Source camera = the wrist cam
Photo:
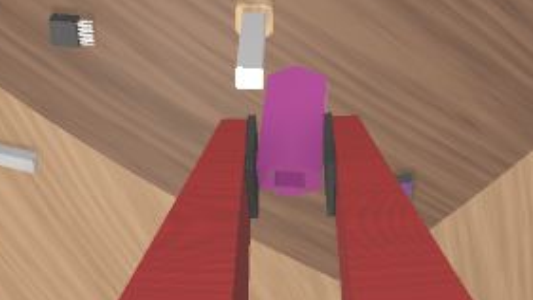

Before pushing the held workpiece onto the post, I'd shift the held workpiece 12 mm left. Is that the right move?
Not yet. Swing the held workpiece's rear end 4.4° right and 14.9° towards the camera, pivoting on its leading end. Roll it 2.4° clockwise, as seen from its rear end. Then make that move, and guide it straight on.
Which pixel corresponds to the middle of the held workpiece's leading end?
(298, 85)
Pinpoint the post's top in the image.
(249, 78)
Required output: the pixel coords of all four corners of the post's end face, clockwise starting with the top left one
(235, 67), (262, 68), (262, 89), (236, 88)
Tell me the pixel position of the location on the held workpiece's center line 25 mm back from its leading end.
(289, 175)
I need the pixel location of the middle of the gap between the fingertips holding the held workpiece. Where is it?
(290, 139)
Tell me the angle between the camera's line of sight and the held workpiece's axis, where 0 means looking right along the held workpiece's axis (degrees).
52.4°
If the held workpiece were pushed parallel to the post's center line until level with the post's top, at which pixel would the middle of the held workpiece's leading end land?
(297, 78)
